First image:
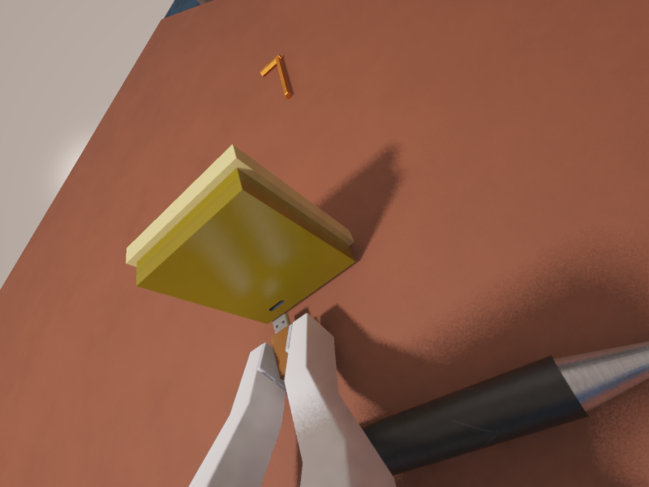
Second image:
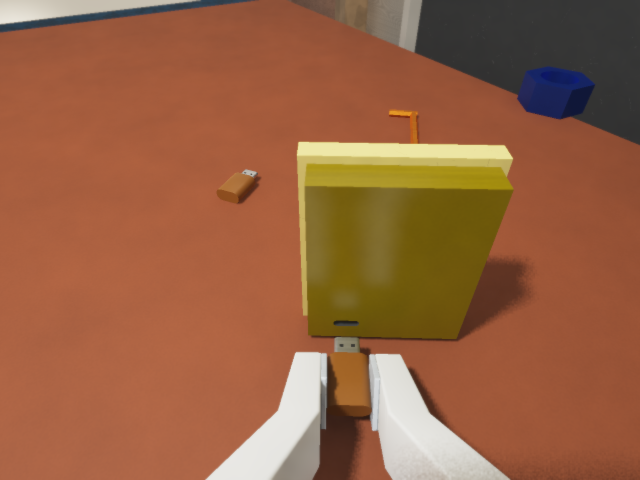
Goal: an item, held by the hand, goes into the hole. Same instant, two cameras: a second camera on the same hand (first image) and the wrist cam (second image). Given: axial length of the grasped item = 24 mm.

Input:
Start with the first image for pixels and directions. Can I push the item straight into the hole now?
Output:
Yes. It's lined up and straight, so guide it straight in.
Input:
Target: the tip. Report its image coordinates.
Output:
[280, 318]
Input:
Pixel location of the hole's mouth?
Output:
[276, 305]
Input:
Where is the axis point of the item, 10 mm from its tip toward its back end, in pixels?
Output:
[285, 339]
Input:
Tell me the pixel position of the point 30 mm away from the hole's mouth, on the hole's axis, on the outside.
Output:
[294, 371]
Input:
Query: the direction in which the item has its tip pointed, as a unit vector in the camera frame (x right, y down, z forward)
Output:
[-0.30, -0.73, 0.61]
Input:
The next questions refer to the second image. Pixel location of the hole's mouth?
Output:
[346, 323]
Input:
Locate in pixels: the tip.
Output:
[346, 338]
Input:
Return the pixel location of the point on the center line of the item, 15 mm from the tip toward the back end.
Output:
[348, 381]
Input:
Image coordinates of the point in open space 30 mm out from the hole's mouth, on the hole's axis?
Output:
[348, 409]
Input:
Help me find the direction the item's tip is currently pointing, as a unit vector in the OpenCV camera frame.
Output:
[0.02, -0.66, 0.75]
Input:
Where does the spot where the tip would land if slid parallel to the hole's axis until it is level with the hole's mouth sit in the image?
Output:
[346, 323]
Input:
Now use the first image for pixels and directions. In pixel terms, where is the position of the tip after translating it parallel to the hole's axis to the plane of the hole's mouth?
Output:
[277, 305]
